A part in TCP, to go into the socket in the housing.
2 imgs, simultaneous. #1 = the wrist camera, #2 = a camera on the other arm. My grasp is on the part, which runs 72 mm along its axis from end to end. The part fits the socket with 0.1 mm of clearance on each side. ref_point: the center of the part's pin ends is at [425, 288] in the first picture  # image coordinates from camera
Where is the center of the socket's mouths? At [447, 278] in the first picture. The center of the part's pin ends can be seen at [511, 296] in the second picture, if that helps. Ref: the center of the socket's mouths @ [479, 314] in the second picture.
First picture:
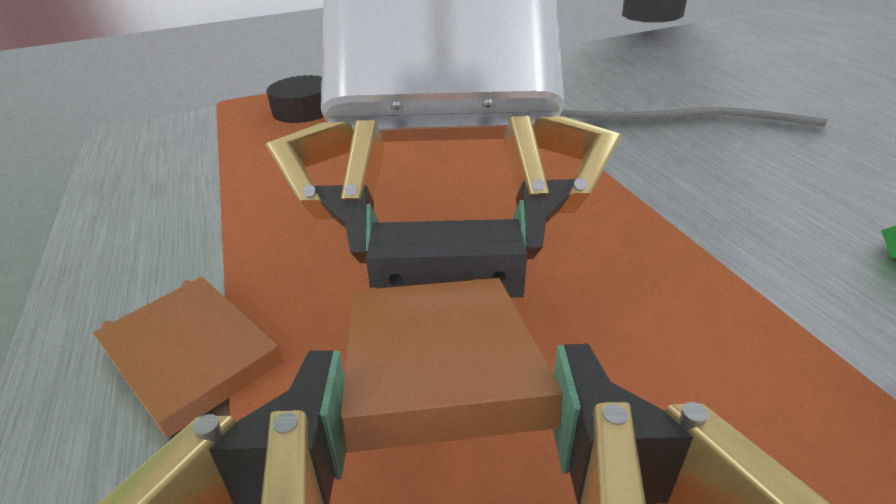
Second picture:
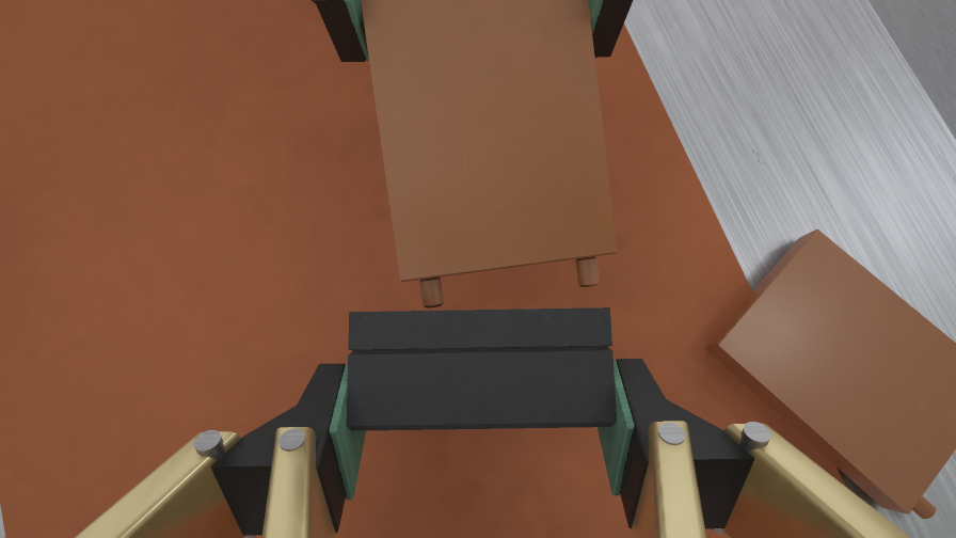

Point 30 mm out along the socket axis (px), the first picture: [448, 339]
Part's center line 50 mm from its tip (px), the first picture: [443, 368]
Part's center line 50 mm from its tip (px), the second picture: [482, 72]
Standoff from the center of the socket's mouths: 4 mm
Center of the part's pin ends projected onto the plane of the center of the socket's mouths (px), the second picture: [512, 314]
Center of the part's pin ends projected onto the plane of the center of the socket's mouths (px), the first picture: [426, 281]
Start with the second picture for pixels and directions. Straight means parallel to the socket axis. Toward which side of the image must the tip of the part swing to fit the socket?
Left
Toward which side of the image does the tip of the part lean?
Right
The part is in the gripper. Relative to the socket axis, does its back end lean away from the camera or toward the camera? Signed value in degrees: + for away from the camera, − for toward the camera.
-14.7
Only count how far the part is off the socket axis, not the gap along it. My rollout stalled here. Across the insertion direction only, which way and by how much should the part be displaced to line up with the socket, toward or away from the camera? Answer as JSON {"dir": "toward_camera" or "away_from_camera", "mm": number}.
{"dir": "toward_camera", "mm": 1}
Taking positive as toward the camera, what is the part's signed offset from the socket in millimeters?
-1 mm
